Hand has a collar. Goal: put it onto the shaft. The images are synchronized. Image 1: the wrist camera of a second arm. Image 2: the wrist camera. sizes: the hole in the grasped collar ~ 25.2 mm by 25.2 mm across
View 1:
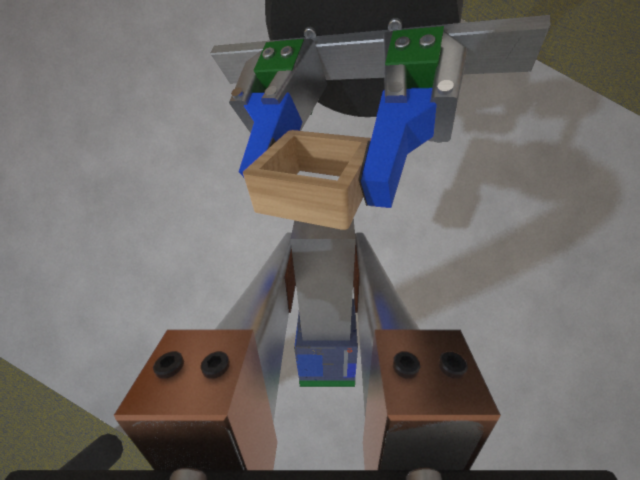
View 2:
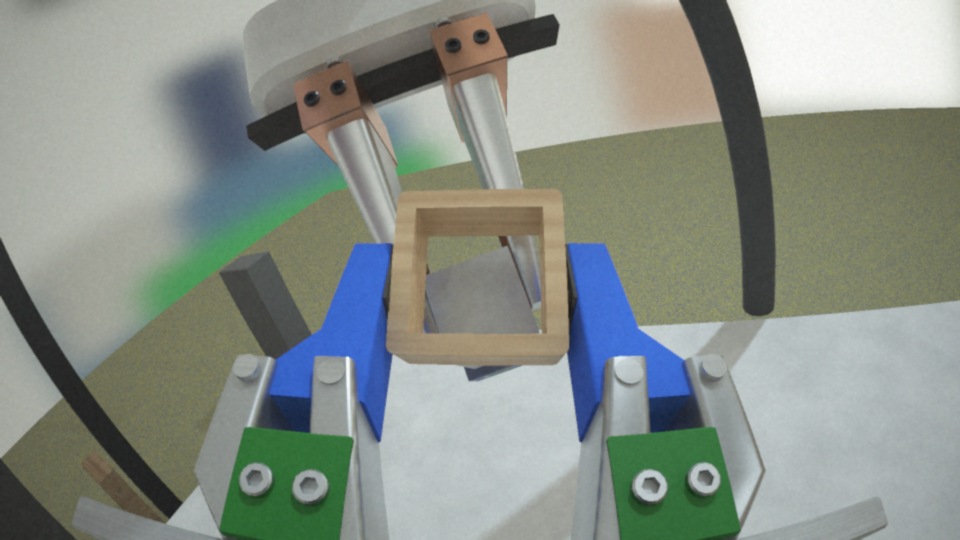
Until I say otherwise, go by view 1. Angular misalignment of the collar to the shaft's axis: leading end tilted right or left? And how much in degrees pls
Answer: 3° right

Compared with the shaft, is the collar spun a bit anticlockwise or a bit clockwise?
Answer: clockwise

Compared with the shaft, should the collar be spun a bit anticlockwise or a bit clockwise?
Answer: anticlockwise

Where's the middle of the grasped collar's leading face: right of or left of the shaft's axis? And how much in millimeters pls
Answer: 2.1 mm left

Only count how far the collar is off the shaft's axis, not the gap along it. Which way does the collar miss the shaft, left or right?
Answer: left

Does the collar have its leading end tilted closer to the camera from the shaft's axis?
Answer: No

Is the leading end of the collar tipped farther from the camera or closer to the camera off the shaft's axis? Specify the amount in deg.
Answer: 5° farther
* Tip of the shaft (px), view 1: (324, 220)
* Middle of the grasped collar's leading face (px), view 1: (317, 193)
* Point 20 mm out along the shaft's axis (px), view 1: (322, 171)
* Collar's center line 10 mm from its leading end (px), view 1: (314, 167)
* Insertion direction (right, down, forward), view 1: [0.00, 0.79, 0.61]
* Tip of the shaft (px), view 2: (479, 304)
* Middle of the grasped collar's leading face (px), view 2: (482, 289)
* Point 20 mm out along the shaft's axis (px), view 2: (470, 288)
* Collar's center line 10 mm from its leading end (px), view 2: (479, 275)
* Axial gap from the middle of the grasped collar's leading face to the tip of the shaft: 12.1 mm
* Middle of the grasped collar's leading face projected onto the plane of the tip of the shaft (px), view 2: (486, 299)
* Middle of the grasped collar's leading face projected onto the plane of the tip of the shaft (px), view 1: (318, 221)
